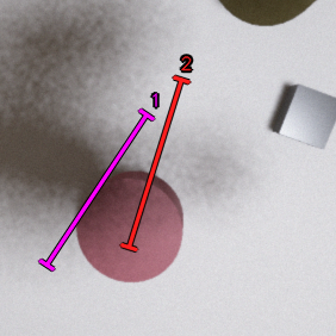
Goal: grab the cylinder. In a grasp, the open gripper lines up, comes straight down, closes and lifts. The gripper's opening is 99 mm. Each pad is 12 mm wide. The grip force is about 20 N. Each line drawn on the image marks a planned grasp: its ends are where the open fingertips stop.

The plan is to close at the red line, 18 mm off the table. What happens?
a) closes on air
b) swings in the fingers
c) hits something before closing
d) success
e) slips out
c
